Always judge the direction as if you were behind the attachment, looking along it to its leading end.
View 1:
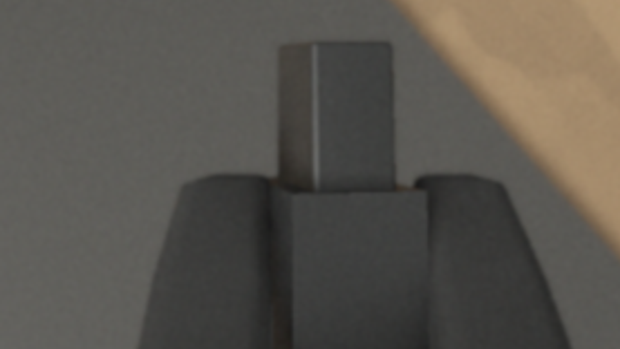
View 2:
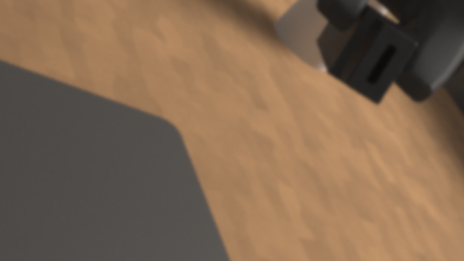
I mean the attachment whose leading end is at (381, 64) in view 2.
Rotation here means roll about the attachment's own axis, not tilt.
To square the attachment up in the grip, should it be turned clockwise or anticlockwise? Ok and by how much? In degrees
11° anticlockwise

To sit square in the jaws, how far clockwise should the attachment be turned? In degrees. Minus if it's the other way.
-11
